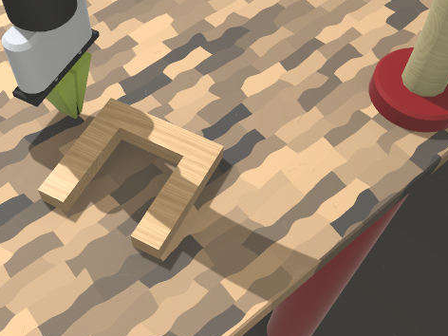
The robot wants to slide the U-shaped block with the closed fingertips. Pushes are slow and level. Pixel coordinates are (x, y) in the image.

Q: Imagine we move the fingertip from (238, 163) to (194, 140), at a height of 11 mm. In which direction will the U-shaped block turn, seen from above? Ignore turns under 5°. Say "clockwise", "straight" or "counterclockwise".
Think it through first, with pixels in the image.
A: In the image, it goes mostly left.
The center of mass is at (139, 164).
The push's line passes above the center of mass.
Pushing left, above the center of mass, turns it counterclockwise.
Answer: counterclockwise
